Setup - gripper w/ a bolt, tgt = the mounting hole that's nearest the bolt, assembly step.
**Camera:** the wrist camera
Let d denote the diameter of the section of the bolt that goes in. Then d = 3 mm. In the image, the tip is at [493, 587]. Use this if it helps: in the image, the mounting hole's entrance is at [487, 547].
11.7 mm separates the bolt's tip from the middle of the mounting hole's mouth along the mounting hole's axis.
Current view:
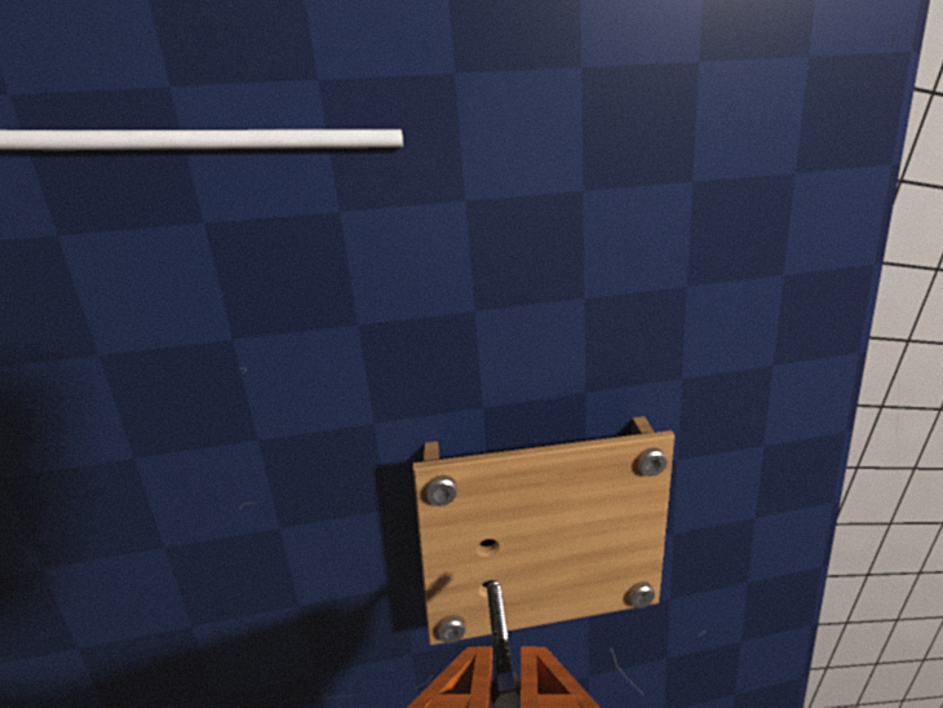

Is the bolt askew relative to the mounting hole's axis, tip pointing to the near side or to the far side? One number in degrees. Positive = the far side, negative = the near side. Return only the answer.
0

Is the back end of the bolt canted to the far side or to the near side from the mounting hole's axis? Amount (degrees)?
0 deg

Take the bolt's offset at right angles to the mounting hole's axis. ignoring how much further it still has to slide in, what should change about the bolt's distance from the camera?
make it farther

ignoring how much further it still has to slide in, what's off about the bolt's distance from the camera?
it's too close
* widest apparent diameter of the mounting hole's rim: 18 px
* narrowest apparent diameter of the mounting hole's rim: 13 px
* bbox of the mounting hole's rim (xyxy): [479, 541, 496, 554]
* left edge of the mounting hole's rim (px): [479, 549]
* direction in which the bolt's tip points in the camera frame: [-0.17, -0.29, 0.94]
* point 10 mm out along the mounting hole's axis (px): [492, 589]
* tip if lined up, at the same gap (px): [493, 597]
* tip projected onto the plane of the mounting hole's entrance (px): [487, 538]
